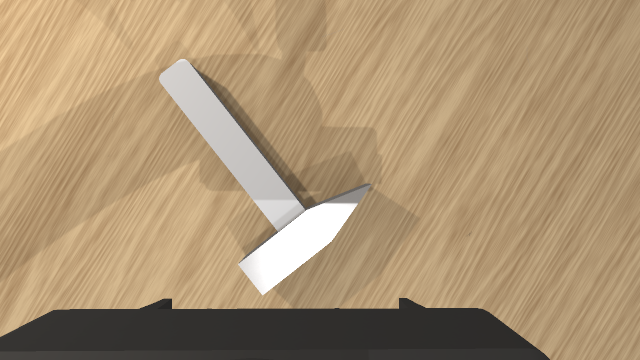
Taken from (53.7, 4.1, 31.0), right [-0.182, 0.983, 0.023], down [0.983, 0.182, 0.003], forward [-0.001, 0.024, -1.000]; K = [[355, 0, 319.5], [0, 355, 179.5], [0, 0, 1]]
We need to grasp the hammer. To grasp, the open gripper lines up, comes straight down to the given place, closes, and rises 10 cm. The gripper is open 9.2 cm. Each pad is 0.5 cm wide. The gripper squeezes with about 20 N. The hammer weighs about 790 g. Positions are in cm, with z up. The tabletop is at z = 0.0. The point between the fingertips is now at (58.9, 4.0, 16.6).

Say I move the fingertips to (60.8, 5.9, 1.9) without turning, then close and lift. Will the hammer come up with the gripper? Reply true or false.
false
